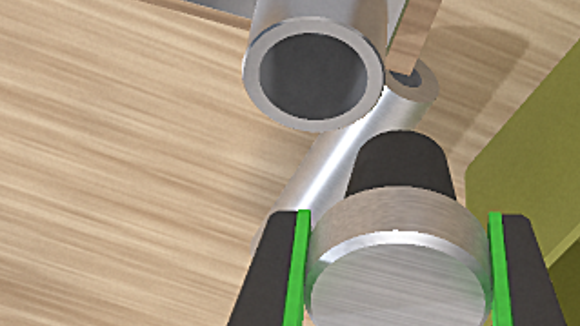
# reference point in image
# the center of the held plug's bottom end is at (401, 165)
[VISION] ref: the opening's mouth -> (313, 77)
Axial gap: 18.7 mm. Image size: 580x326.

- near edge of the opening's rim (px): (315, 32)
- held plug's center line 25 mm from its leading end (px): (397, 302)
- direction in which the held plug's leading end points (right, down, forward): [0.01, -0.53, 0.85]
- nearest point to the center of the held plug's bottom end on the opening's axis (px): (302, 156)
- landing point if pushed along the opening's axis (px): (402, 86)

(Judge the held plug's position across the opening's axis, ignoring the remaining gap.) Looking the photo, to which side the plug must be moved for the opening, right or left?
Left

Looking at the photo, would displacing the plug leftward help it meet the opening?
Yes

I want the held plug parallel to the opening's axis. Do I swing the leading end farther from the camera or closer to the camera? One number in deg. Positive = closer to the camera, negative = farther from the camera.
-1

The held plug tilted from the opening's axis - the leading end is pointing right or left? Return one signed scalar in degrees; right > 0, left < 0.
0

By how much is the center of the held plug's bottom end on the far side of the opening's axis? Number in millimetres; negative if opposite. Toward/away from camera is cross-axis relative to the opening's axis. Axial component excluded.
0.4

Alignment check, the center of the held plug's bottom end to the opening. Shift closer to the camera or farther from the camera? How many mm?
closer, 0.4 mm
